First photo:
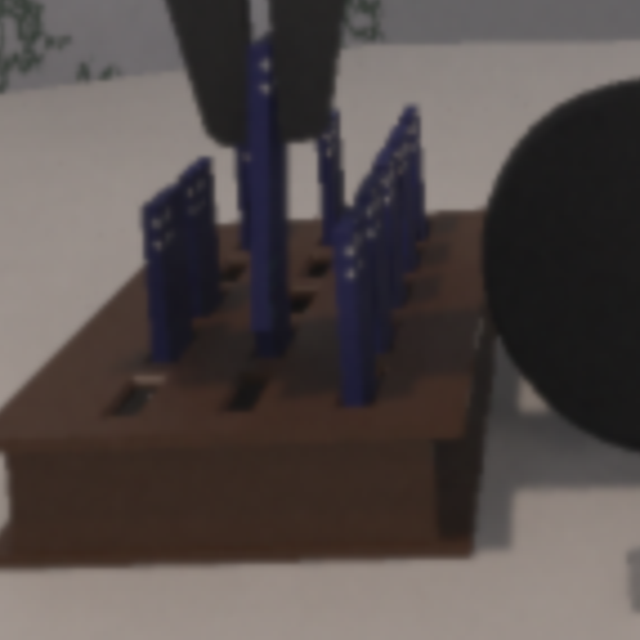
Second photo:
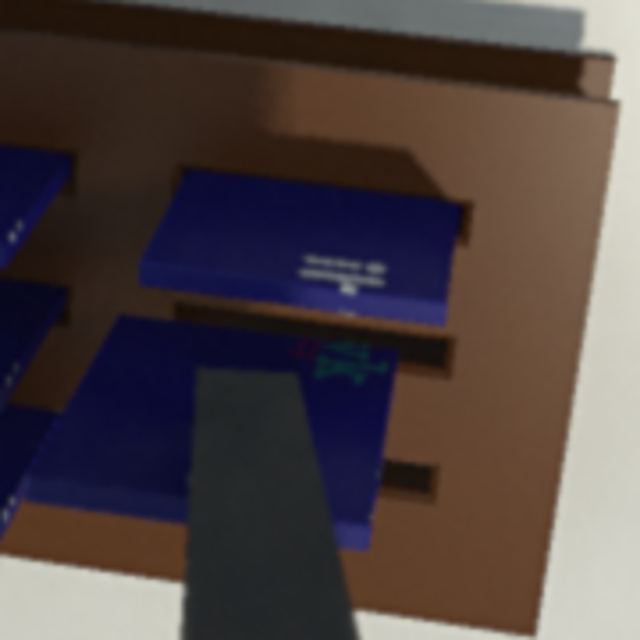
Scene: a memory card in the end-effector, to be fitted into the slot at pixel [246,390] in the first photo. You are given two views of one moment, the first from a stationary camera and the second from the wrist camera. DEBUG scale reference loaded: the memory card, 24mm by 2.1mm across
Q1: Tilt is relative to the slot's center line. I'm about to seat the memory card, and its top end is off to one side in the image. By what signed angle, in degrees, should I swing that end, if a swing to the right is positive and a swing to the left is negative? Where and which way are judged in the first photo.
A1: -4°

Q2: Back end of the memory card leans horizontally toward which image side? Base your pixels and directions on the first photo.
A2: Right

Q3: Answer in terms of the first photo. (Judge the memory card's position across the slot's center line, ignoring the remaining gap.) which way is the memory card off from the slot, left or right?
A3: right

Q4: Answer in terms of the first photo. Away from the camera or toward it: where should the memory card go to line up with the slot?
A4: Toward it

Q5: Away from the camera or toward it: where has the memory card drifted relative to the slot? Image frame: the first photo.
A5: Away from it
